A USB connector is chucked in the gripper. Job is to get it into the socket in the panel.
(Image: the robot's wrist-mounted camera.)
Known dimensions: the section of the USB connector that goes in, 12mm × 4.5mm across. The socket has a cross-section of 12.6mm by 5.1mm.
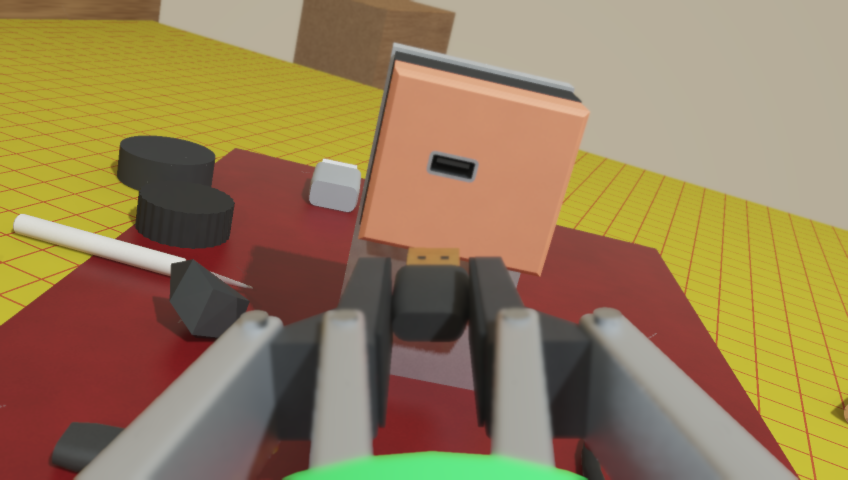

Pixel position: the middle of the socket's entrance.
(452, 166)
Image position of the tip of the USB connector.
(434, 256)
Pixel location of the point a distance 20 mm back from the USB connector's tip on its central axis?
(430, 295)
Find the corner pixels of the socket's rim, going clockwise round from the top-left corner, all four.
(433, 153), (475, 163), (471, 179), (429, 170)
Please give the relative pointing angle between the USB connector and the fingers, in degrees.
5°
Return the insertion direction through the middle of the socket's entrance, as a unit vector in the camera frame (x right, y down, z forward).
[-0.01, -0.35, 0.94]
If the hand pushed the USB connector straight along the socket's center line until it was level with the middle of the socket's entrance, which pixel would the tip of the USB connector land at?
(429, 194)
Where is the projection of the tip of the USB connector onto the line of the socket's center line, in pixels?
(462, 222)
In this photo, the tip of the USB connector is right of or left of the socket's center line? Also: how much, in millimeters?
Left, 8 mm
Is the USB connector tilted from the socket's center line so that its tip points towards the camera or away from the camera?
Towards
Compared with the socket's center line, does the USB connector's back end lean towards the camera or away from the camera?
Away
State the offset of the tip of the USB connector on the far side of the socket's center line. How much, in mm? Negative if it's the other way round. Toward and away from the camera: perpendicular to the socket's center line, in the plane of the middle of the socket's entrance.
8
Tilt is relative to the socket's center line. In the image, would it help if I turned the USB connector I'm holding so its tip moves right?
No
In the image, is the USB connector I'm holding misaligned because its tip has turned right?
Yes
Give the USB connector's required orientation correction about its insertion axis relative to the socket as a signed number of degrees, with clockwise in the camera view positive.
14°
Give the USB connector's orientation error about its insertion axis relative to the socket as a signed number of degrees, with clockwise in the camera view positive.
-14°
